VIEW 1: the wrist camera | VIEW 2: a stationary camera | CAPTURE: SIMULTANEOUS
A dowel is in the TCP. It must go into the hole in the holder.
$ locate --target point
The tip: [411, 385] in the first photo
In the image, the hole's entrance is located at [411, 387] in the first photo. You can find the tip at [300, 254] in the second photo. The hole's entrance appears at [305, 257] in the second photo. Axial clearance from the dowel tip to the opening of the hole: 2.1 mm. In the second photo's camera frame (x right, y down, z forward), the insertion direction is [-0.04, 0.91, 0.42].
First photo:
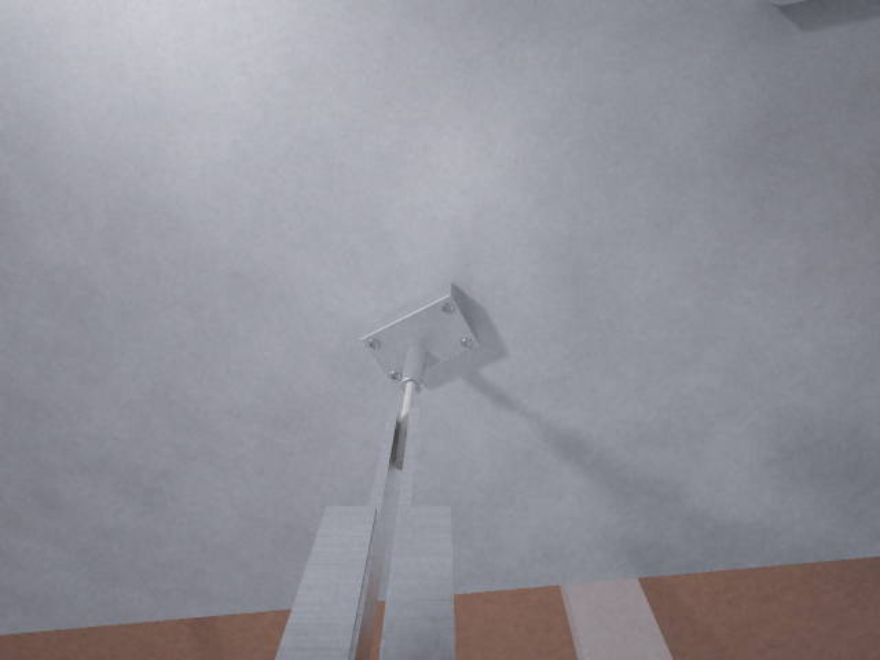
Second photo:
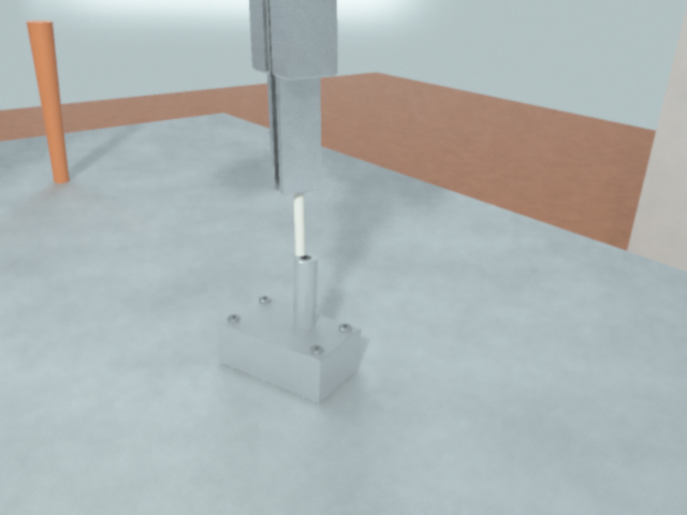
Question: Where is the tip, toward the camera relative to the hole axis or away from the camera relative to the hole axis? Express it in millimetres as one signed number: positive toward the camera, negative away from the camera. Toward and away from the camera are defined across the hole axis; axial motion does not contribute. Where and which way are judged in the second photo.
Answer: 0.9
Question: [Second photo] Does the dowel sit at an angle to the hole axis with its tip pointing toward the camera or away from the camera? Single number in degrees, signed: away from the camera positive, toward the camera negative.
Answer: -1
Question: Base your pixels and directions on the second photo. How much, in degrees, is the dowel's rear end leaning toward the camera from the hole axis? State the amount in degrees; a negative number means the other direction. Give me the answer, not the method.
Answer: -1
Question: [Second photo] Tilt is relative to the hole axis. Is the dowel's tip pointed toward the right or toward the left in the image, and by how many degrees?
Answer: Toward the right, 2°
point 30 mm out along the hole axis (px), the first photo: [403, 428]
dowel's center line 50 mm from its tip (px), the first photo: [400, 460]
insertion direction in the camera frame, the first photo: [0.03, -0.43, 0.90]
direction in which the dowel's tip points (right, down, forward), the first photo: [0.00, -0.40, 0.92]
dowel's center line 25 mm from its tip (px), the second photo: [299, 200]
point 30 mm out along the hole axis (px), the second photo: [307, 194]
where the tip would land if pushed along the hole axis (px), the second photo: [300, 258]
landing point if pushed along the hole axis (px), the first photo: [411, 382]
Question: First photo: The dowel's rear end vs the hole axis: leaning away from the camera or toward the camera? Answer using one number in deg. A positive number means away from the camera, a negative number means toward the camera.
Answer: -2
